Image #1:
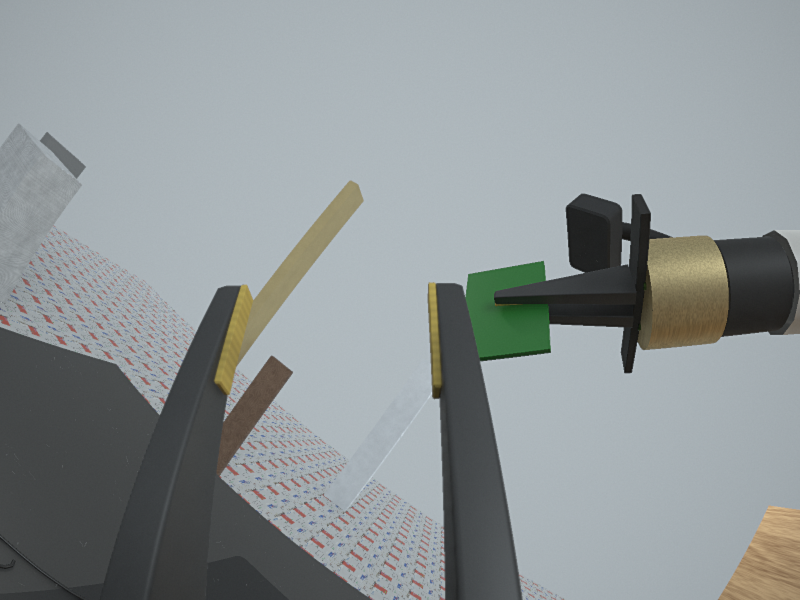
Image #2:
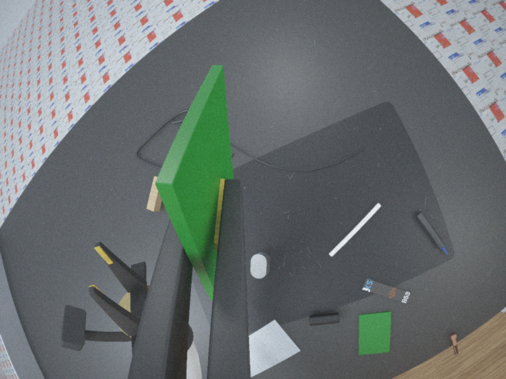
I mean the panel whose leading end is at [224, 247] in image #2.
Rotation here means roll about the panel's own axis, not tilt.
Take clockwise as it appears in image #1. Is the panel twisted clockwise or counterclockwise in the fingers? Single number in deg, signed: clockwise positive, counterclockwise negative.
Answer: -6
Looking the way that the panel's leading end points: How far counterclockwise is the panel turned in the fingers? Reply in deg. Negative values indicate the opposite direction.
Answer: -6
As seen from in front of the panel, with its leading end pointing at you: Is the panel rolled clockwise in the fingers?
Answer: No
